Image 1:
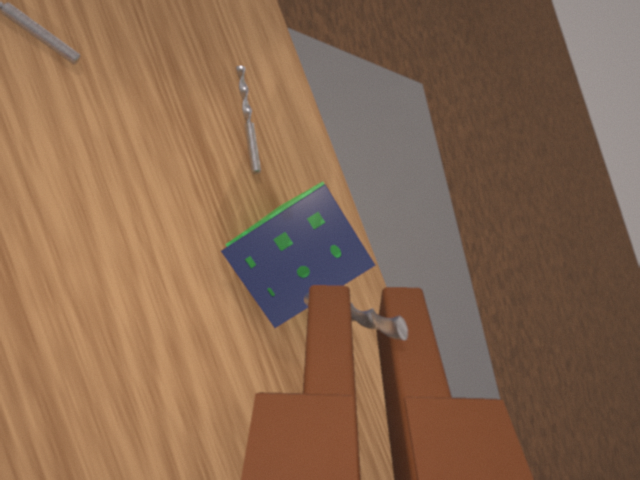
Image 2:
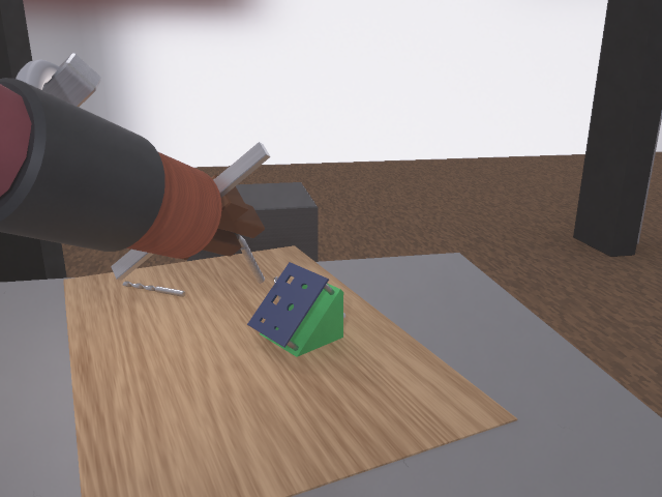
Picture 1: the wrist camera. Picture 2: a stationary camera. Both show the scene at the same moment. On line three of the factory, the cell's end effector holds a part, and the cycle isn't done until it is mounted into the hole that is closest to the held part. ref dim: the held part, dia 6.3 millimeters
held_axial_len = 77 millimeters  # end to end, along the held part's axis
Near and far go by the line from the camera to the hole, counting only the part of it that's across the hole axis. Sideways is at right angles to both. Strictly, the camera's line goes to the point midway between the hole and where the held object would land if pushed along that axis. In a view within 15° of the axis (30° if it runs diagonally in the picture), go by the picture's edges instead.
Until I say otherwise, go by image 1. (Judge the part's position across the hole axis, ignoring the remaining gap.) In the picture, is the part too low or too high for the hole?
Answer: It's too low in the picture.

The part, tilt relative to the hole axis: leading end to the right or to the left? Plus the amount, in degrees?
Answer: Left, 16 degrees

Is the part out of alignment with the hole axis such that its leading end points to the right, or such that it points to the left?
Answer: Left

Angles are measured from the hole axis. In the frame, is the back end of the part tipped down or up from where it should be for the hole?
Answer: up

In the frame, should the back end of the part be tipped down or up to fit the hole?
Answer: down
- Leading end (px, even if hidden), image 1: [310, 299]
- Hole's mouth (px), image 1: [303, 272]
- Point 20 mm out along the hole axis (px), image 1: [304, 282]
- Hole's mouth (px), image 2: [290, 307]
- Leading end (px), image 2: [261, 280]
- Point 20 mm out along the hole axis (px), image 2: [276, 295]
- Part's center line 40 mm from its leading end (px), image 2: [241, 241]
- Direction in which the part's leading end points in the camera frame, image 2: [0.32, 0.78, 0.54]
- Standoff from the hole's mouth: 43.8 mm
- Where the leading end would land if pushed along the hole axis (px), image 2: [292, 306]
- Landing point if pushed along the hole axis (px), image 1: [307, 273]
